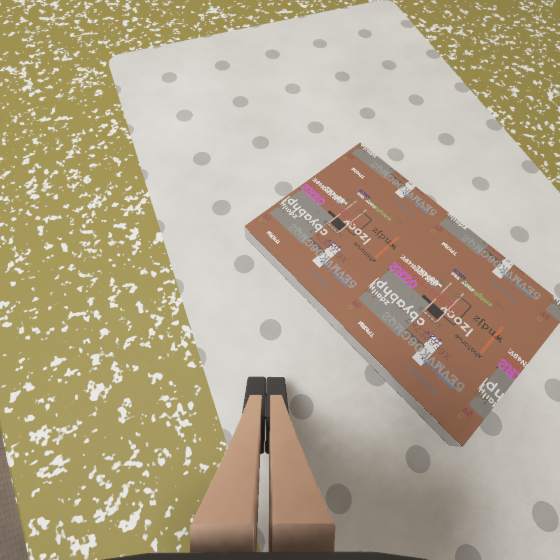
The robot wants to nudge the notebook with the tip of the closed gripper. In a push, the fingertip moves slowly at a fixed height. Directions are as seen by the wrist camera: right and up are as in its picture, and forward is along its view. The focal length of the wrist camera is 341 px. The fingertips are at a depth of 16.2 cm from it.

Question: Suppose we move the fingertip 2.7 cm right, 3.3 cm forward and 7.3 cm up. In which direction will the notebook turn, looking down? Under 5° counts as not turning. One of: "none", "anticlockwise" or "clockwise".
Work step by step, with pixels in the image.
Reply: The push goes from (266, 392) to (315, 246).
In the image, it goes mostly up.
The center of mass is at (397, 271).
The push's line passes left of the center of mass.
Pushing up, left of the center of mass, turns it clockwise.
Answer: clockwise

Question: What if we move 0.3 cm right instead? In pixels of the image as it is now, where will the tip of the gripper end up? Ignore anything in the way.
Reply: (272, 392)

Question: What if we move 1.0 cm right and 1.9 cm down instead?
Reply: (286, 432)

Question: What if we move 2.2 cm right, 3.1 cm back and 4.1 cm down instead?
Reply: (320, 525)
